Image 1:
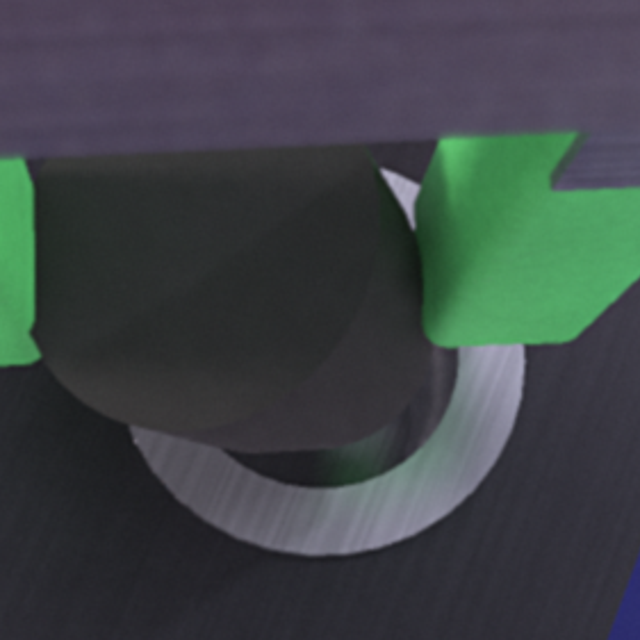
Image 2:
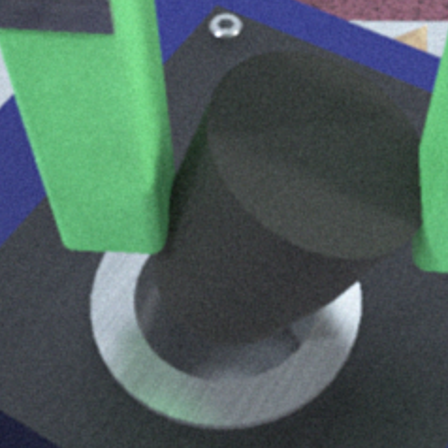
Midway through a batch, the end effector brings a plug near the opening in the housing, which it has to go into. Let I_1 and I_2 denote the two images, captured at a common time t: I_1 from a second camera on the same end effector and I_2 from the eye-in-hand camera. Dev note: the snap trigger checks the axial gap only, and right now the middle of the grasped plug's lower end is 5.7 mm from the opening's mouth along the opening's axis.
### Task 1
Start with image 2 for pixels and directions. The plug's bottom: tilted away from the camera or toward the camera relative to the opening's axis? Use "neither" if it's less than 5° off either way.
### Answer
neither
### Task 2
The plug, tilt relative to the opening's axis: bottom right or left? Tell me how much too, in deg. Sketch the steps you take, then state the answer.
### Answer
Bottom at (226, 274)
30 mm back along its center line: (311, 164)
If it were straight, that would be at (219, 148)
The difference has a component of 90.5 px right
At about 8.31 px/mm, that's 90.5 / 8.31 = 10.9 mm
Its tail end leans asin(10.9 / 30) = 21° that way, so its bottom points left
=> left, 21°
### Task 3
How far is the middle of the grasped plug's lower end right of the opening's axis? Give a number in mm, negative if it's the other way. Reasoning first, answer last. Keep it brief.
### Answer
Bottom at (226, 274), opening at (226, 293)
Gap along the axis ≈ 5.7 mm
Pushed straight in, it lands at (227, 293)
Its miss has a component of 0.8 px right
Scale that way ≈ 6.59 px/mm
Offset = 0.8 / 6.59 = 0.1 mm
=> 0.1
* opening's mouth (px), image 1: (317, 349)
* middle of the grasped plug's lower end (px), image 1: (320, 335)
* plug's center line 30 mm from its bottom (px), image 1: (205, 251)
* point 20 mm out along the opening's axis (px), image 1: (335, 294)
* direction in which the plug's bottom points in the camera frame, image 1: [0.42, 0.21, 0.88]
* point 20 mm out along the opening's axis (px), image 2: (222, 221)
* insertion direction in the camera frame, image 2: [-0.02, 0.61, 0.79]
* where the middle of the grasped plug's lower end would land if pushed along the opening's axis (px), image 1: (316, 349)
